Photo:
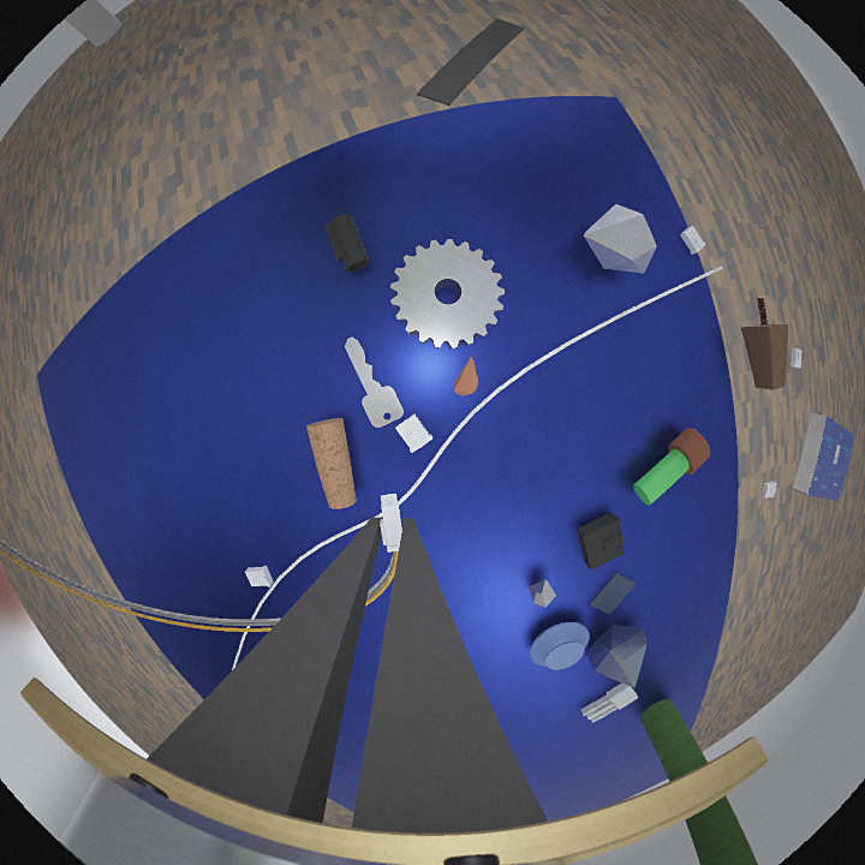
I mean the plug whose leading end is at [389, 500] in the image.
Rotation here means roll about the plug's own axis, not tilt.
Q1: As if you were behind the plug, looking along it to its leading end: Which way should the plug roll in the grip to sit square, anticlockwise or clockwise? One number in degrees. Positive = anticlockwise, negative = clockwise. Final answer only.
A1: 9
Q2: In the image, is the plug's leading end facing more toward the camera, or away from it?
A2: Toward
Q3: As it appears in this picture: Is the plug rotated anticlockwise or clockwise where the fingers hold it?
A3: Anticlockwise
